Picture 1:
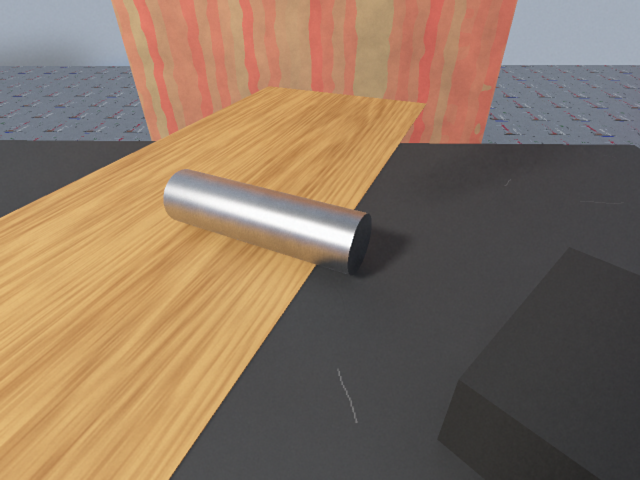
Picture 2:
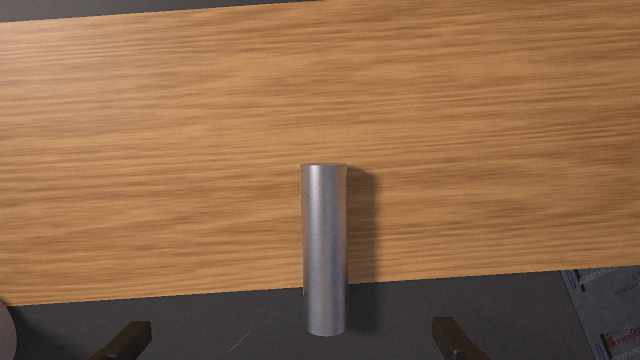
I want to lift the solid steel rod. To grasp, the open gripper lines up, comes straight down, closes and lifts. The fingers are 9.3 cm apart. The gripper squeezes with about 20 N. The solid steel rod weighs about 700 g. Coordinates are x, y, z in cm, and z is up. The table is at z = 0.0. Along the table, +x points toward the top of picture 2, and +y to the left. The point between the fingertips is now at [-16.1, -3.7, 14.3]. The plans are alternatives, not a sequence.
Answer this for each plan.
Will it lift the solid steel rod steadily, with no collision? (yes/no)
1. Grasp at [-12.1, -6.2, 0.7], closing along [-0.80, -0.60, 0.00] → no
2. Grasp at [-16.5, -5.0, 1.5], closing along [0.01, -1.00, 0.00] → yes
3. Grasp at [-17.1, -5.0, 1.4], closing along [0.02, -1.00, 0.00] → yes
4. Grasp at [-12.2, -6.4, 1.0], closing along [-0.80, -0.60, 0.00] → no
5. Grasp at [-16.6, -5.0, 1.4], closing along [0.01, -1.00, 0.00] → yes
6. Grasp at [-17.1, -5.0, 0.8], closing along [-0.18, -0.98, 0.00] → yes
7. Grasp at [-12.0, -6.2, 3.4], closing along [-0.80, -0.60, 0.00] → no
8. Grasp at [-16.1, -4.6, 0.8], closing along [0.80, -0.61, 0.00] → no
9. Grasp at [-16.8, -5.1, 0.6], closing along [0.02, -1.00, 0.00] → yes
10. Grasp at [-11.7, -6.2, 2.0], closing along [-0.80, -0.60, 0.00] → no
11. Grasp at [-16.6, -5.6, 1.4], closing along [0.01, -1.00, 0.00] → yes
